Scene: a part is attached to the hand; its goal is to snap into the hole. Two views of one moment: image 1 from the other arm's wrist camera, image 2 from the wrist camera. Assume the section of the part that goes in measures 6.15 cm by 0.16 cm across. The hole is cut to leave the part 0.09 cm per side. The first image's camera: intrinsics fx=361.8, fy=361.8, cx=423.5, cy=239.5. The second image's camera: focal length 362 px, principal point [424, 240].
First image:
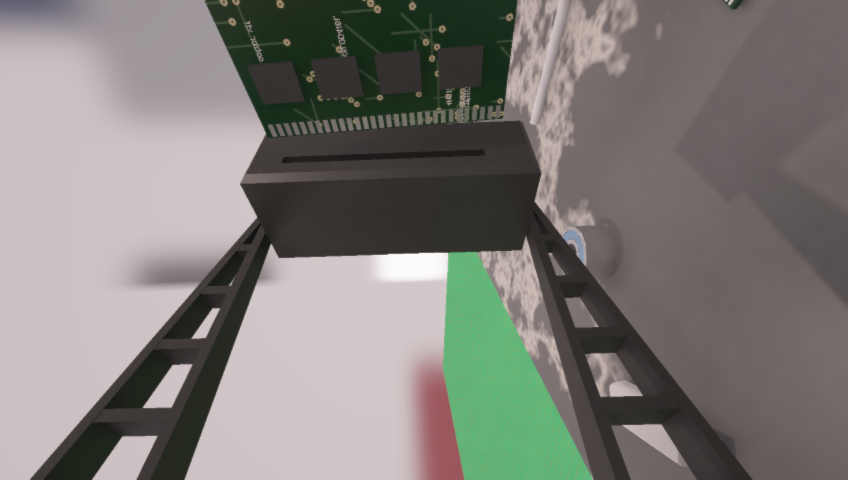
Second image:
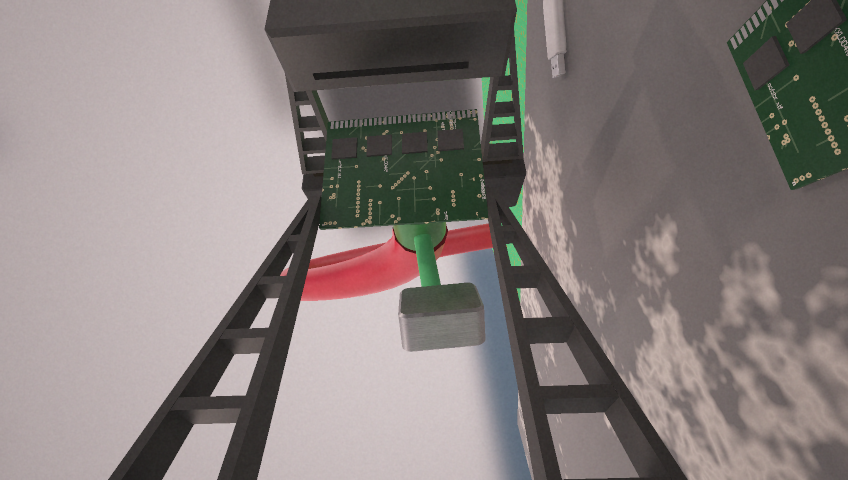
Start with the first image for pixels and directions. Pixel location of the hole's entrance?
[383, 156]
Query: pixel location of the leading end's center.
[385, 127]
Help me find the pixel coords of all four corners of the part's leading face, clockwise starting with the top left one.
[273, 134], [497, 115], [498, 119], [272, 138]
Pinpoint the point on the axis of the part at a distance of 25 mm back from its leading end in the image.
[368, 23]
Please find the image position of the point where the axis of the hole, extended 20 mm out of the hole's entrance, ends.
[374, 94]
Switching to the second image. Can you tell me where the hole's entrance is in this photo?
[390, 70]
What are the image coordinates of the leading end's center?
[401, 116]
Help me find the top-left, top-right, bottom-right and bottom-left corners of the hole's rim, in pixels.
[312, 73], [469, 61], [468, 68], [314, 80]
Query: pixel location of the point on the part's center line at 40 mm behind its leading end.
[402, 203]
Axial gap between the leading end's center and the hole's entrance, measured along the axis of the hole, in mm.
15.5 mm
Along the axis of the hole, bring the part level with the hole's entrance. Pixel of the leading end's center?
[400, 88]
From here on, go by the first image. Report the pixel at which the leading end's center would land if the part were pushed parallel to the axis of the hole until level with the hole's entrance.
[391, 174]
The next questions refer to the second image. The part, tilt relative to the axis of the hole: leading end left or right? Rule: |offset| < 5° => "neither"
neither
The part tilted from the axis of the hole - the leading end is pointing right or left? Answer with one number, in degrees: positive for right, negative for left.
1
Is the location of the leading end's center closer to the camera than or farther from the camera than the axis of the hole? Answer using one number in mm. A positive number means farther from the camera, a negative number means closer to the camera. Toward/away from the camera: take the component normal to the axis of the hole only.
9.1
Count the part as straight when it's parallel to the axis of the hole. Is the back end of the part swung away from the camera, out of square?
Yes
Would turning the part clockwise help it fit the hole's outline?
Yes.
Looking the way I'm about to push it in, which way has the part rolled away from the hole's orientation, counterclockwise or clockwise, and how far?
Counterclockwise, 2°.
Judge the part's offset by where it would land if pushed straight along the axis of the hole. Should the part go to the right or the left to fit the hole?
It should go to the left.
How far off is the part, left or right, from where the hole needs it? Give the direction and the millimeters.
4.0 mm right
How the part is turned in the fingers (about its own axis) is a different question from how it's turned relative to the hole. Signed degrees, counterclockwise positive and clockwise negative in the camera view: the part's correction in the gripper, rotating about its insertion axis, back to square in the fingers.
-2°
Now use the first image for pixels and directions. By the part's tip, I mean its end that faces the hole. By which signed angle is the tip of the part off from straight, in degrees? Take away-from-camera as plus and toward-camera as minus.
+3°
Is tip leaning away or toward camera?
away
